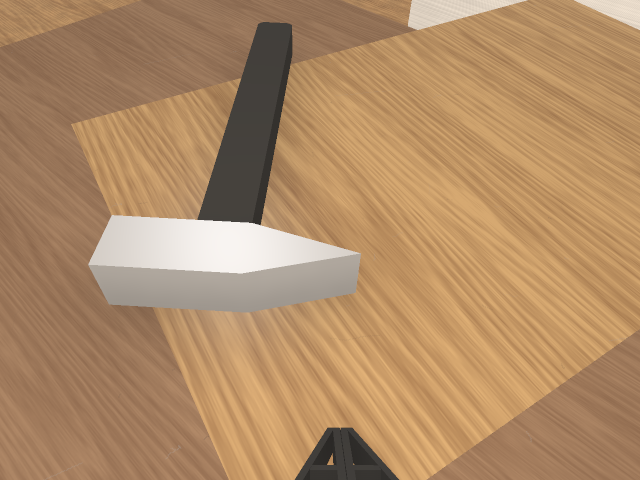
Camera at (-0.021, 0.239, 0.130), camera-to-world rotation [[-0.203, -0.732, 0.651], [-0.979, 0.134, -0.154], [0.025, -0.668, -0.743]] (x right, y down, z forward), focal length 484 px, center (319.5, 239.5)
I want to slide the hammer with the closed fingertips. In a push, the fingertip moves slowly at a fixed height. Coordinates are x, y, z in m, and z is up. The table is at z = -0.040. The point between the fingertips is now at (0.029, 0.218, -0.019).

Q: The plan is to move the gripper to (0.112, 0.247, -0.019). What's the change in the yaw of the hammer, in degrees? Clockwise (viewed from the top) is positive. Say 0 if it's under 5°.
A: 0

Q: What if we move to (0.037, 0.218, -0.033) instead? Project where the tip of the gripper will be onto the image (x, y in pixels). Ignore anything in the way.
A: (331, 429)

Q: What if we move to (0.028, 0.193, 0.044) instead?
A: (472, 311)
